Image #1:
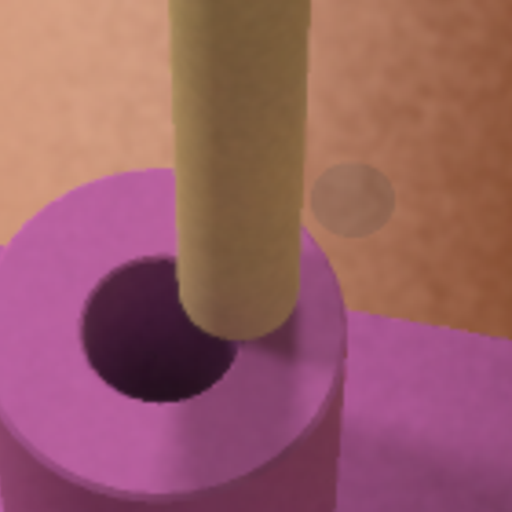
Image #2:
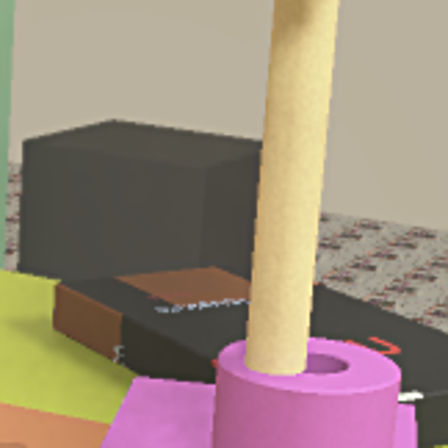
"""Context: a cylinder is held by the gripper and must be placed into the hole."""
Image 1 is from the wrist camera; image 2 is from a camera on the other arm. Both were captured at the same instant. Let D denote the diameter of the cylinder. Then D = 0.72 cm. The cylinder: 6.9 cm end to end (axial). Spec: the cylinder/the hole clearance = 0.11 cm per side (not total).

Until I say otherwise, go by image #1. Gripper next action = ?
Move the cylinder 5 mm left and 3 mm to the near side. Then push it straight in.

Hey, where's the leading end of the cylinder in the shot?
(238, 285)

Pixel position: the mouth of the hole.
(161, 329)

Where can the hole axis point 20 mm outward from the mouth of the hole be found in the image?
(153, 144)

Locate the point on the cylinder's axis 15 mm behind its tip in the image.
(239, 147)

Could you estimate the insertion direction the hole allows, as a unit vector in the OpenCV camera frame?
[0.00, 0.27, 0.96]

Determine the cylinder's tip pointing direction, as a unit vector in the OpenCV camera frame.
[0.00, 0.27, 0.96]

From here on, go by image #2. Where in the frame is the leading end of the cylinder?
(274, 365)

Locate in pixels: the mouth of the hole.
(309, 361)

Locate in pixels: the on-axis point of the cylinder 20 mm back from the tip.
(288, 201)

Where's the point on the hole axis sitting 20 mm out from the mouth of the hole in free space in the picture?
(323, 199)

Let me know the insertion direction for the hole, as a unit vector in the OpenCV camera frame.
[-0.06, 0.96, 0.26]

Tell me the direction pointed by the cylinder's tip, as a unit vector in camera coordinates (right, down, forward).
[-0.06, 0.96, 0.26]

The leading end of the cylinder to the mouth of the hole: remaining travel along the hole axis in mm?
0 mm

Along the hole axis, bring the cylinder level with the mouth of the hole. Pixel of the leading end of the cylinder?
(274, 367)

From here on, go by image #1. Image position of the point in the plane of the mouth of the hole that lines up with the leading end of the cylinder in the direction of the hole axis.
(238, 287)
